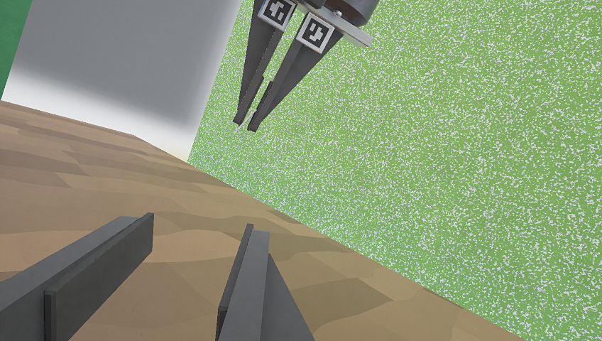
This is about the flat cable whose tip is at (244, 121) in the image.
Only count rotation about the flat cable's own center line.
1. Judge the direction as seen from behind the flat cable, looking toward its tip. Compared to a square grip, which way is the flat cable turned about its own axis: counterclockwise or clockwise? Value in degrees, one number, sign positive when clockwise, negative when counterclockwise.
-17
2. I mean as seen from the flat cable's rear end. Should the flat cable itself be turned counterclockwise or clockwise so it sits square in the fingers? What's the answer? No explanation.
Clockwise
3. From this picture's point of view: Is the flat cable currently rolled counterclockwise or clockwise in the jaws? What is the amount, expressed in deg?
17 degrees clockwise
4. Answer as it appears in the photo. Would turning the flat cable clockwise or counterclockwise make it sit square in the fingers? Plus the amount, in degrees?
17 degrees counterclockwise
